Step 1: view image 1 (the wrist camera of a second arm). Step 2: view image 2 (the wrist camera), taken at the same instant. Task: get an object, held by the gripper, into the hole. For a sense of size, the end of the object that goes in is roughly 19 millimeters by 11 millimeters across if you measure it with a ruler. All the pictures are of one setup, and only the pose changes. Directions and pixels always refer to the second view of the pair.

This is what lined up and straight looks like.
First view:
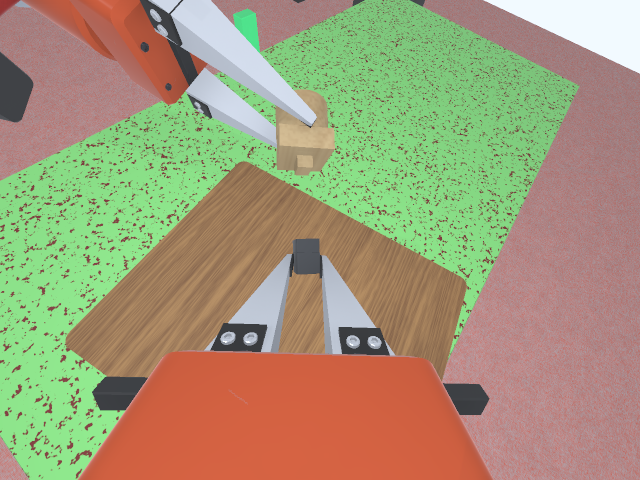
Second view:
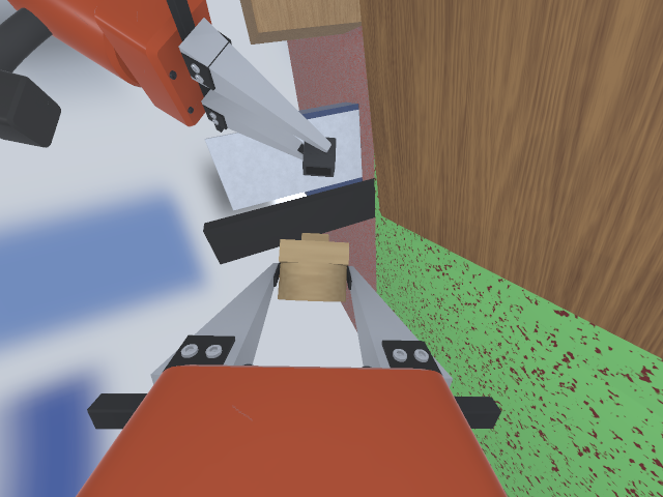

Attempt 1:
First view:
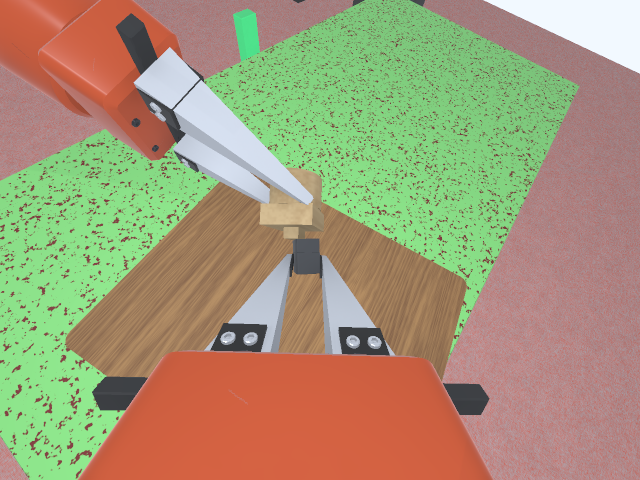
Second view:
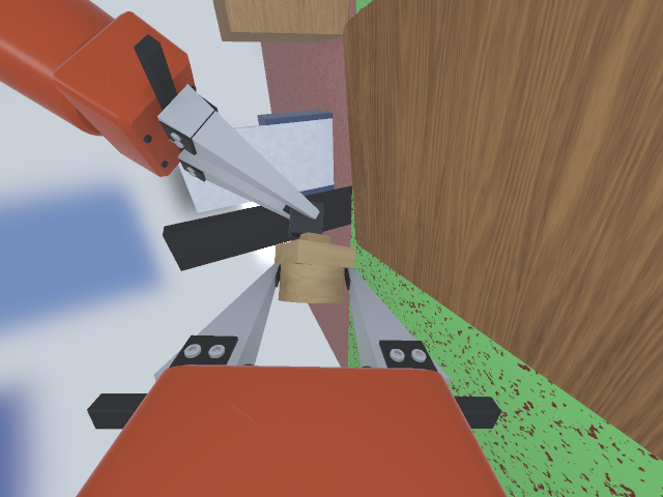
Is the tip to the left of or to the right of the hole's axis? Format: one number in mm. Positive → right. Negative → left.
8
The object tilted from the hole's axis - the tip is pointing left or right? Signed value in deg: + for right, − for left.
0
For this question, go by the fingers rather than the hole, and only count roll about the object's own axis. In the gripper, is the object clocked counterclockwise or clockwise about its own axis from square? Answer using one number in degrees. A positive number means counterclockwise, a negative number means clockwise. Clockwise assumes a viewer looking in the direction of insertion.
-31
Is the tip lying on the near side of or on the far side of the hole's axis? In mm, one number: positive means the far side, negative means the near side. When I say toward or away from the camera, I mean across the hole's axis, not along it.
-6
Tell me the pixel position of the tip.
(315, 235)

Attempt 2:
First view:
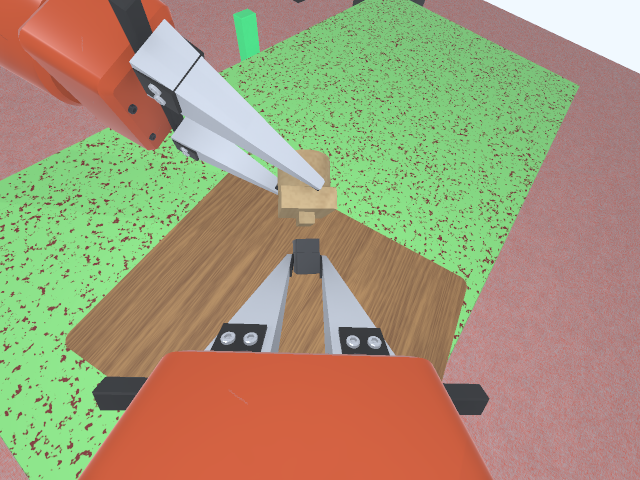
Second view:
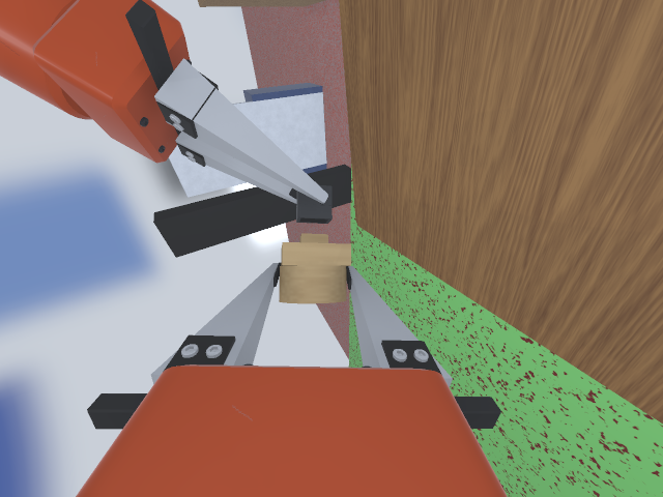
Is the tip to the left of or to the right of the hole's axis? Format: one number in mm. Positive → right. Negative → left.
0
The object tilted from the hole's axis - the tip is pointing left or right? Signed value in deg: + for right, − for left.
0
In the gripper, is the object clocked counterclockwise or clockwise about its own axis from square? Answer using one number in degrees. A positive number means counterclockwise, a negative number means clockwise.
-9
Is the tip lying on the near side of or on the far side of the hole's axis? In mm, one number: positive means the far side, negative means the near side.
0
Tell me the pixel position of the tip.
(313, 235)

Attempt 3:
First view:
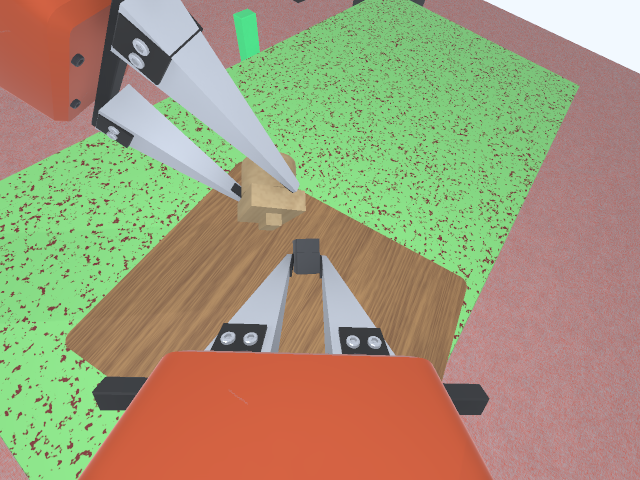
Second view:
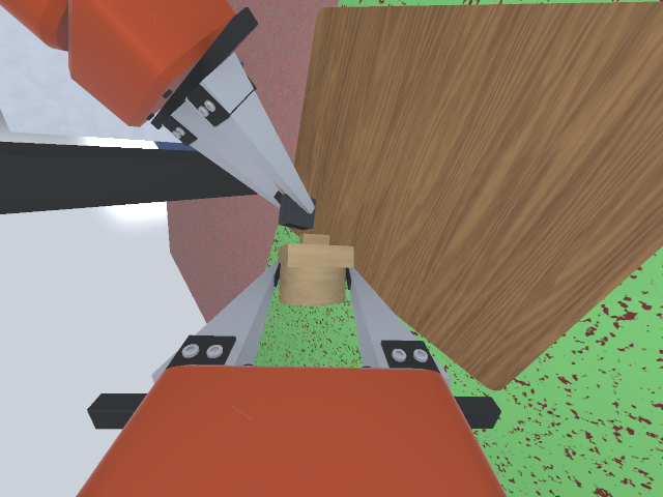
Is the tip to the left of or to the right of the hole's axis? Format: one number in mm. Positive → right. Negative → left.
14
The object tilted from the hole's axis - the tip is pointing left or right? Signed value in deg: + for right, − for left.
-5
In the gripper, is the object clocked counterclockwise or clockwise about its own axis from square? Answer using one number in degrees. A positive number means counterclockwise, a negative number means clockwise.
-18
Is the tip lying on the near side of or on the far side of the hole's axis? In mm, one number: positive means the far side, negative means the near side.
-21
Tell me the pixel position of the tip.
(314, 235)

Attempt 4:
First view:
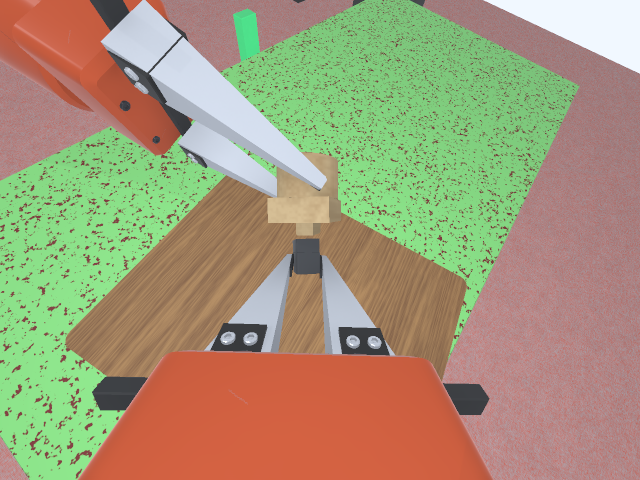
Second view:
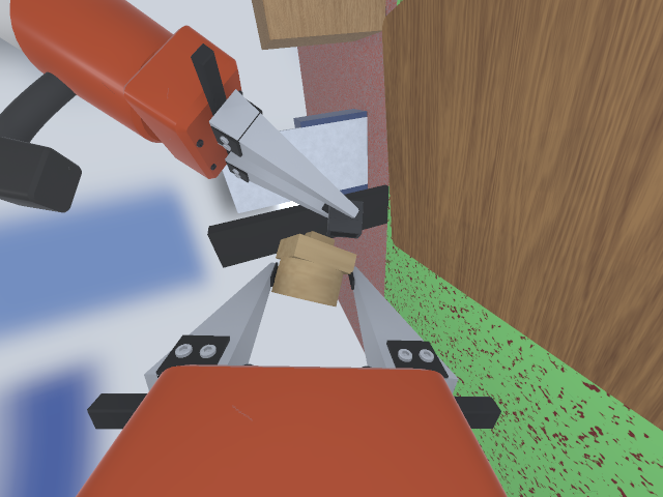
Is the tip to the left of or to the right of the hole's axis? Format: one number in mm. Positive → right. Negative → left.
-17
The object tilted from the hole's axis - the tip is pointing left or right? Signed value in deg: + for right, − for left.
9
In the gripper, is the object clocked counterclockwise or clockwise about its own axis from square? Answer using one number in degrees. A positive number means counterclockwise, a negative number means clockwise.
-27
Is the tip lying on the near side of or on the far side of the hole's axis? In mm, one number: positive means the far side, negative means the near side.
-1
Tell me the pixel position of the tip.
(320, 236)

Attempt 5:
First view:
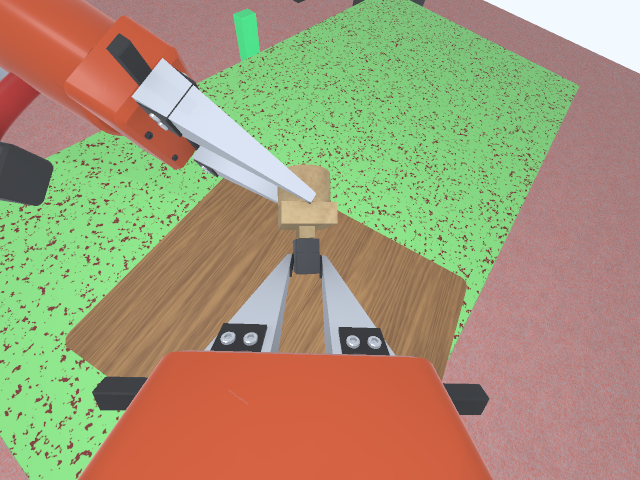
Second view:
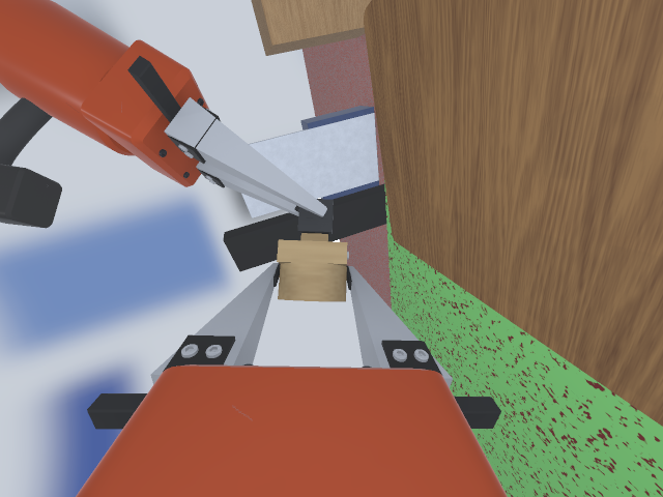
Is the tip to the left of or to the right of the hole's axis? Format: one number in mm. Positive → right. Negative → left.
0
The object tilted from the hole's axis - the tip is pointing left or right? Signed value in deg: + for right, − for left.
0
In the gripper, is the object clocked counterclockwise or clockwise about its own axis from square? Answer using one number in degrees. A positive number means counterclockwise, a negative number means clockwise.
4
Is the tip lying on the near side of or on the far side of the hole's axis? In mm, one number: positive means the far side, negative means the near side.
0
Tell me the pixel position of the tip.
(315, 235)
